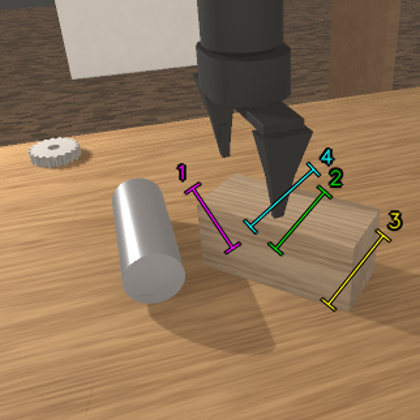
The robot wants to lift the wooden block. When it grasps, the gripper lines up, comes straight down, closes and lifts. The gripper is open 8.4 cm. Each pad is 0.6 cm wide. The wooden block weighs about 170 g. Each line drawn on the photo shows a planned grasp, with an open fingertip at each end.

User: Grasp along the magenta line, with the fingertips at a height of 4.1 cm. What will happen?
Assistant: It slips out as the fingers close.
